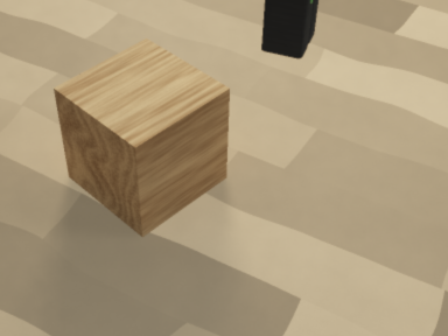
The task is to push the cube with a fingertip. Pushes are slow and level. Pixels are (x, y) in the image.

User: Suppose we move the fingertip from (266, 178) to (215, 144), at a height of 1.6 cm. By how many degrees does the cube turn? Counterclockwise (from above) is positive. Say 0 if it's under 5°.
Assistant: 18
